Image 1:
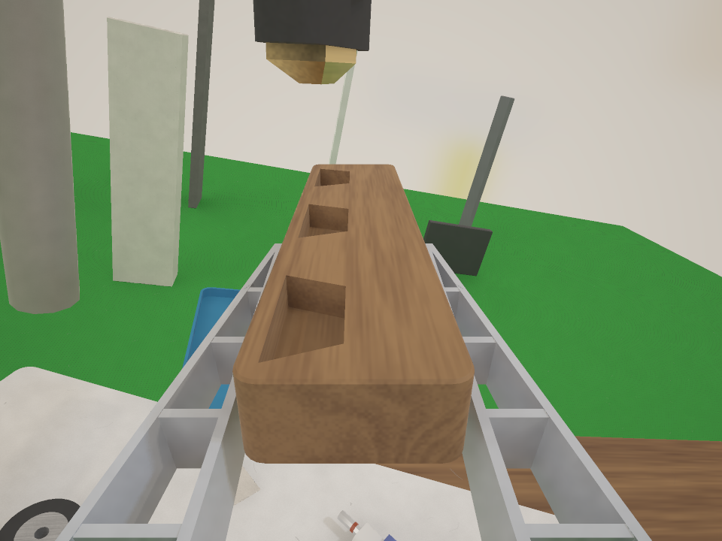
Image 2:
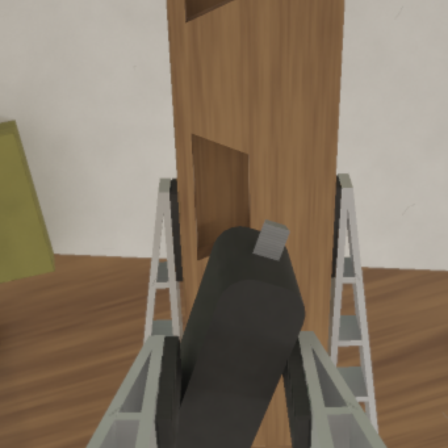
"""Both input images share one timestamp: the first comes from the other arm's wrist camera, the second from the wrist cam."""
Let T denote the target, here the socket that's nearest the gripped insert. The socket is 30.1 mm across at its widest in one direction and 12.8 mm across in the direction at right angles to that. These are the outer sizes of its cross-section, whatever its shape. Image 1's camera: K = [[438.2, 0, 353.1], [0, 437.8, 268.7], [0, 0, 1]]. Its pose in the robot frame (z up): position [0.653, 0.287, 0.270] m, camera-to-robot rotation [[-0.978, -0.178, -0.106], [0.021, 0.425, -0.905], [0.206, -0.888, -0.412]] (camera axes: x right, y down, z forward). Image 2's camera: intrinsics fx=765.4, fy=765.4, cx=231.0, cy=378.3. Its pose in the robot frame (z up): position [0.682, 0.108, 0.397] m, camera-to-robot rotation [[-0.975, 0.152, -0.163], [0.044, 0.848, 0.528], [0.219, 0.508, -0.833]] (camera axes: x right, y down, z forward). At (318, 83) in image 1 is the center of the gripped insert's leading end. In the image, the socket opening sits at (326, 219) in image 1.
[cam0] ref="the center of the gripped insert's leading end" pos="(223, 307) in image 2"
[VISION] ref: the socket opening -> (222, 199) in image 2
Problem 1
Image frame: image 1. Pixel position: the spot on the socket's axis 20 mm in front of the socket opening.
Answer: (324, 148)
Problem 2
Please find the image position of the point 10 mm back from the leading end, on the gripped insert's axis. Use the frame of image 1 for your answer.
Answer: (319, 35)
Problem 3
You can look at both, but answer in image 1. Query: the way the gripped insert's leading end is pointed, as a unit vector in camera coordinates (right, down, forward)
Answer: [-0.04, 0.91, 0.42]
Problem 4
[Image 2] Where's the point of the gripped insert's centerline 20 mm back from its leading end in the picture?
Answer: (228, 358)
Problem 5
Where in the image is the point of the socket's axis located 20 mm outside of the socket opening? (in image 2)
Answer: (222, 230)
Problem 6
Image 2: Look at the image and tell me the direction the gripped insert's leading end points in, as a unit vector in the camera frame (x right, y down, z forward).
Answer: [-0.05, -0.52, 0.85]
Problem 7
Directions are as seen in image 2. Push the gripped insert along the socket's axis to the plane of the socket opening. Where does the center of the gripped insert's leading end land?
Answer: (222, 237)
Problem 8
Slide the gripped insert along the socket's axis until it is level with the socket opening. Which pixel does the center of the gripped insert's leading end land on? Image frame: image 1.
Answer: (323, 230)
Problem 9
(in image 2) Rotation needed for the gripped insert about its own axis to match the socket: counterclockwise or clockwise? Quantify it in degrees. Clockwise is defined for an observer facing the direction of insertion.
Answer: 20° counterclockwise
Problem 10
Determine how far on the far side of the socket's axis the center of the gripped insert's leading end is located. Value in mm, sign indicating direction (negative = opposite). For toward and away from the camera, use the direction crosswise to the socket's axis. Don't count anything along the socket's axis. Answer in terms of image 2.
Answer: 9.3
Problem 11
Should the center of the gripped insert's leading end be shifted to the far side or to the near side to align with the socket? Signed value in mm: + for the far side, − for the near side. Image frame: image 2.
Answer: -9.3
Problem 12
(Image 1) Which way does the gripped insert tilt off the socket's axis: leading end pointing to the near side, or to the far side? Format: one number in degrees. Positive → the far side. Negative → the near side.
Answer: 0
